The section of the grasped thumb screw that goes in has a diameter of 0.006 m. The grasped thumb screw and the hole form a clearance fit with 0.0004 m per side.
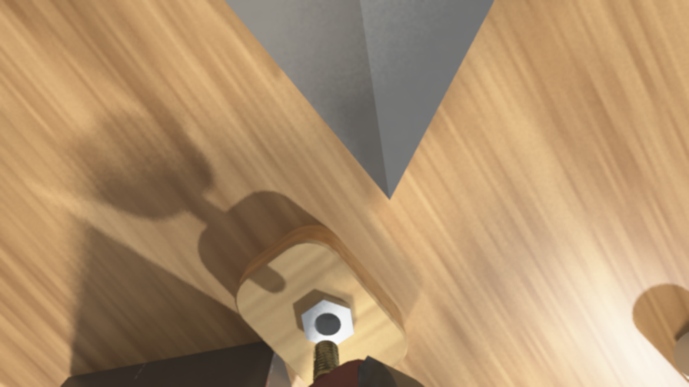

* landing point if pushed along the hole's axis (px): (327, 324)

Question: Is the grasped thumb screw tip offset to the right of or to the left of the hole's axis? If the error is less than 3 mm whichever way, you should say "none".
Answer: none
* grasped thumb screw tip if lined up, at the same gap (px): (326, 349)
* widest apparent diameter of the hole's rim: 27 px
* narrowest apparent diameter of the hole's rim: 23 px
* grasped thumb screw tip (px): (326, 349)
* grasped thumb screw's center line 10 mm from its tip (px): (326, 381)
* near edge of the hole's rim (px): (328, 312)
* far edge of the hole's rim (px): (327, 336)

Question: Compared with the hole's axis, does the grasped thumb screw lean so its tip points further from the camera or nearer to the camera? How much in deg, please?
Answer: nearer, 2°

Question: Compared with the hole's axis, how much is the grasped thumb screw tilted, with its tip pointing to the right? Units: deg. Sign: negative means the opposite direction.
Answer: -3

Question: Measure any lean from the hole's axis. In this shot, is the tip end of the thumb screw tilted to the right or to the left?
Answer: It's tilted to the left.
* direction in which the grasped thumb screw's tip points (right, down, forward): [-0.06, -0.32, 0.94]
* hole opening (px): (327, 324)
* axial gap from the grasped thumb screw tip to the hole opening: 10 mm
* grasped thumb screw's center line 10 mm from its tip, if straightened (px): (324, 379)
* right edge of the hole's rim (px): (341, 325)
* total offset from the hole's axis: 0 mm
